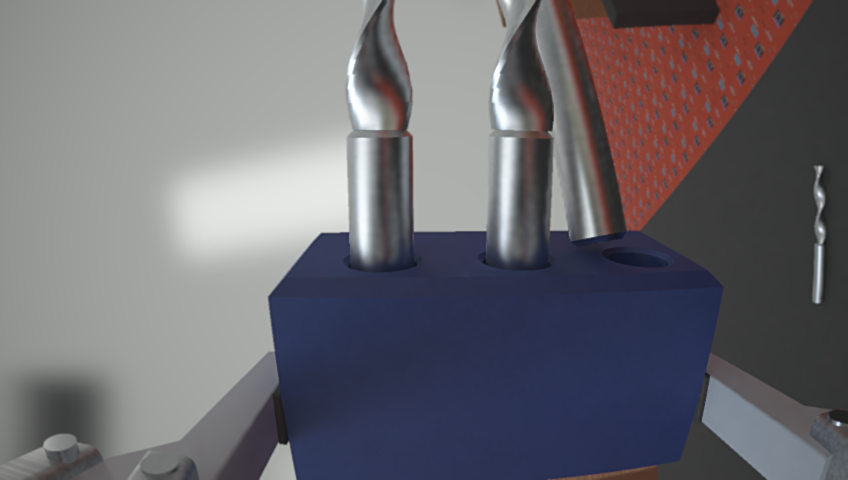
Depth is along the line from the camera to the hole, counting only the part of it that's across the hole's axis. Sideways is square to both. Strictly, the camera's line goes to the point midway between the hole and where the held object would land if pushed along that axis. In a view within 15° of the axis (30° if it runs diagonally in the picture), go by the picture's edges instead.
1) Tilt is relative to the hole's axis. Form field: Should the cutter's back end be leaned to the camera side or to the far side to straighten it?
The back end should be leaned 14.5° to the camera side.
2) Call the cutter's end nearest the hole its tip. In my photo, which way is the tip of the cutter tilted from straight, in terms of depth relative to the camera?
Toward the camera
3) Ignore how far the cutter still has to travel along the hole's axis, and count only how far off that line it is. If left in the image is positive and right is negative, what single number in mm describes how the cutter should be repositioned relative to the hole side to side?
-7.0 mm
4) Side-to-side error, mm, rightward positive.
-7.0 mm
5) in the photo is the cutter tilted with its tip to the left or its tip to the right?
right
